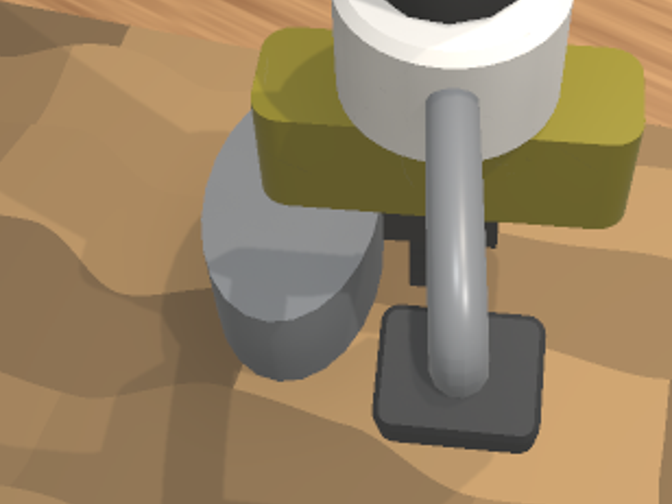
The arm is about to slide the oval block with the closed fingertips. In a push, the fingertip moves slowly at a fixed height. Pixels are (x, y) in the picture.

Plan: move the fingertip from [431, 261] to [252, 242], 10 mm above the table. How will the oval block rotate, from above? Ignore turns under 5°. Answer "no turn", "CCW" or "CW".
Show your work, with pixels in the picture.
In the picture, it goes mostly left.
The center of mass is at [296, 229]. Projected to the push's height, it's at [299, 247].
The push's line passes through the center of mass.
Pushing left, through the center of mass, slides it with almost no turn.
Answer: no turn
